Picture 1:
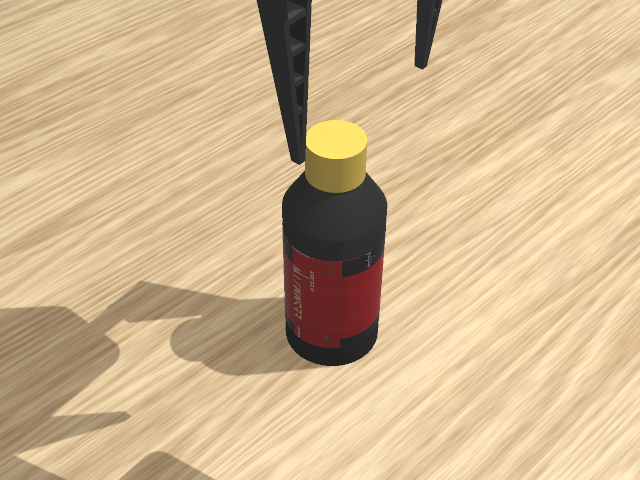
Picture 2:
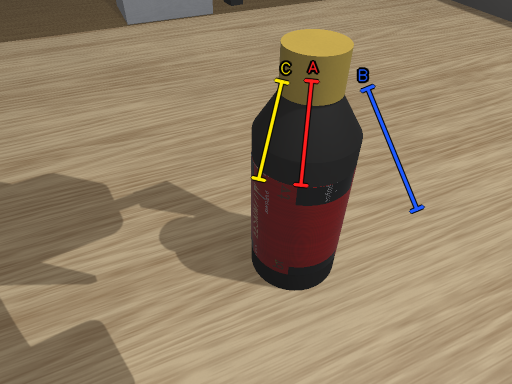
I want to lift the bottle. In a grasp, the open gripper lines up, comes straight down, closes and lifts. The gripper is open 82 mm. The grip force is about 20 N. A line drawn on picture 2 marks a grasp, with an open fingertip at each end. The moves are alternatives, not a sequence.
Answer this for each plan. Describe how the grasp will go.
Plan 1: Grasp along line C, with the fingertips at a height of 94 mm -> It slips out of the fingers as they lift.
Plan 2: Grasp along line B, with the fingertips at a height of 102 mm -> The fingers miss it, and close on air.
